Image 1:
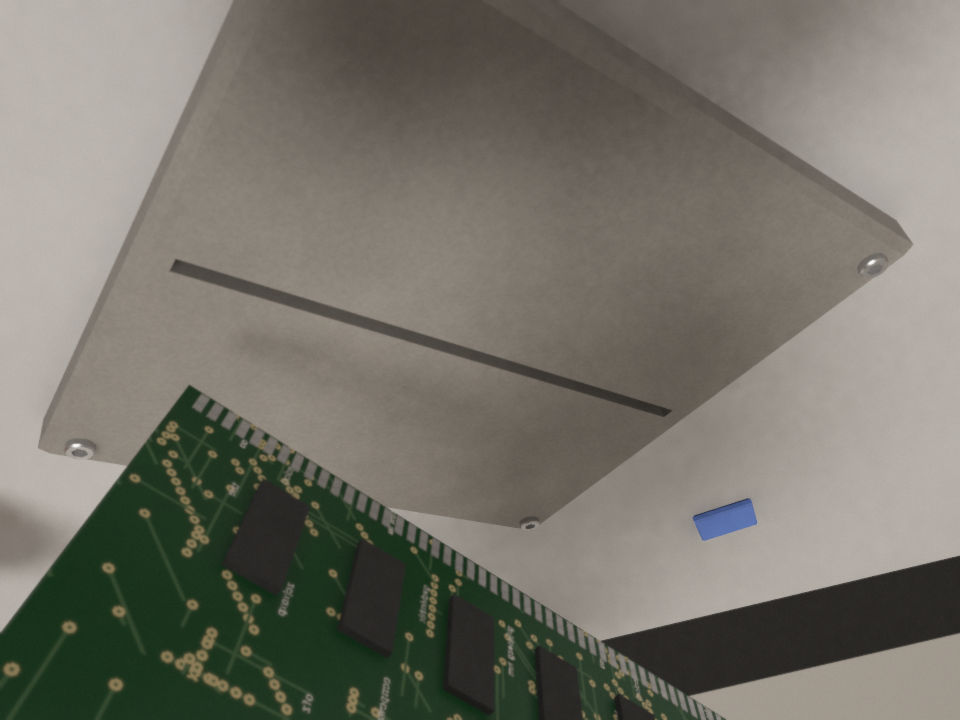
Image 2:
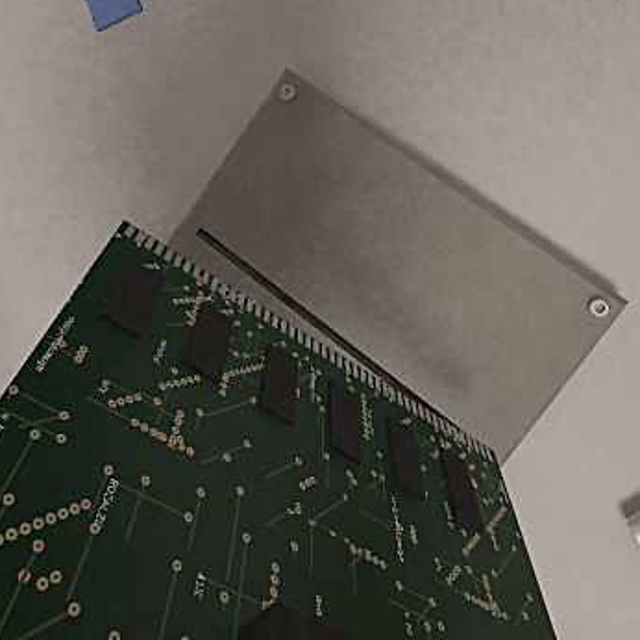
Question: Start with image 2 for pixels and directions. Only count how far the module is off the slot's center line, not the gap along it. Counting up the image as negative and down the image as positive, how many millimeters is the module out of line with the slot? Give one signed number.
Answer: -5 mm
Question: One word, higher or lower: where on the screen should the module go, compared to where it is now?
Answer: lower
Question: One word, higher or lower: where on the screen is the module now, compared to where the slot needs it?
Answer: higher
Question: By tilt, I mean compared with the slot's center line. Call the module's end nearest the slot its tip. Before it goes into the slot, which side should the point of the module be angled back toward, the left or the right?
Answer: It should be angled back toward the right.
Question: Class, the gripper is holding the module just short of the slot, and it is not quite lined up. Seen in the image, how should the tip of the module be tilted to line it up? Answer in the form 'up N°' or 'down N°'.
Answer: down 27.5°
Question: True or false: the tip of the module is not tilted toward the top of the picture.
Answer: False
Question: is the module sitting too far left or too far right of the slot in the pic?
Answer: too far right
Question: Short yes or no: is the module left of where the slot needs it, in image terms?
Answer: No
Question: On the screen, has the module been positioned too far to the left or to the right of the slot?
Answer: It has been positioned too far to the right.
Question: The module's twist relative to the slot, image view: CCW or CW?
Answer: CW
